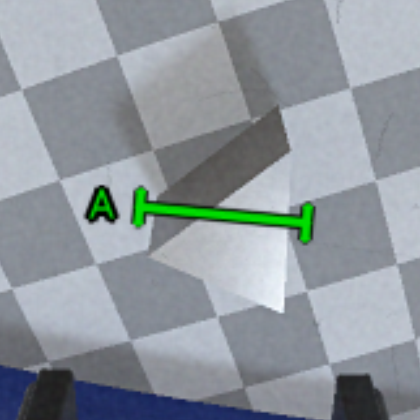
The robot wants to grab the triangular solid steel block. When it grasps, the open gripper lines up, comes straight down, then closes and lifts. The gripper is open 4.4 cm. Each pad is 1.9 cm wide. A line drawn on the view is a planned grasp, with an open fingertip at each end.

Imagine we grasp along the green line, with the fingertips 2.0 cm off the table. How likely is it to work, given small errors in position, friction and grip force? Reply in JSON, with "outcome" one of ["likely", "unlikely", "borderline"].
{"outcome": "likely"}
